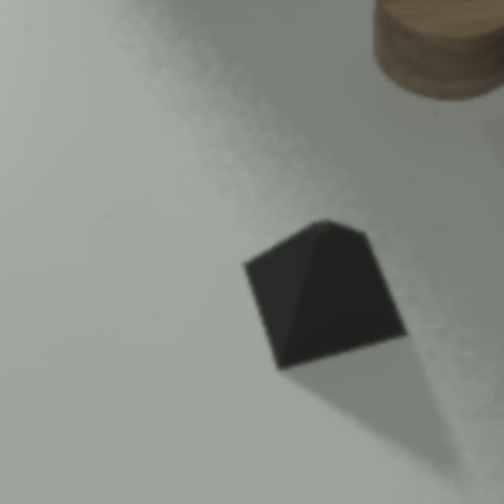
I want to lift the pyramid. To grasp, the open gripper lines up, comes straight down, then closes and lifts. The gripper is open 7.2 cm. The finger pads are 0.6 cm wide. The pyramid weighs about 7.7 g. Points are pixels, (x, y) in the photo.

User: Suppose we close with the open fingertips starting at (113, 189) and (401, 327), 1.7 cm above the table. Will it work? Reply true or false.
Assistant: false
